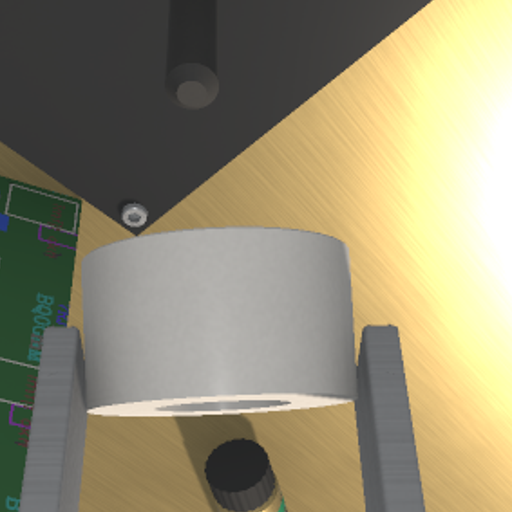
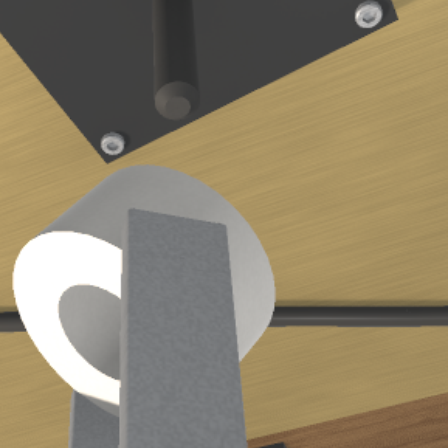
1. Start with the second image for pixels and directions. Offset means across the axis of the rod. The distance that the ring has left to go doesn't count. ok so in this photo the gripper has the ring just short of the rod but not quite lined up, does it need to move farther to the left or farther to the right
farther to the right
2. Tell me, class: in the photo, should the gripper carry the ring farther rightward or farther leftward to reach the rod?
It should carry it farther rightward.
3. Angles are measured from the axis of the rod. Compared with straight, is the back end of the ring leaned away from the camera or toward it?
Toward the camera
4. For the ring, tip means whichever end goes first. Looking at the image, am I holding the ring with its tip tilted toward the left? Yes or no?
No
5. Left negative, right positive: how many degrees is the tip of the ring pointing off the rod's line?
33°
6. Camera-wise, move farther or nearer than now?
Nearer
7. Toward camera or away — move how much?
3.6 mm toward the camera.
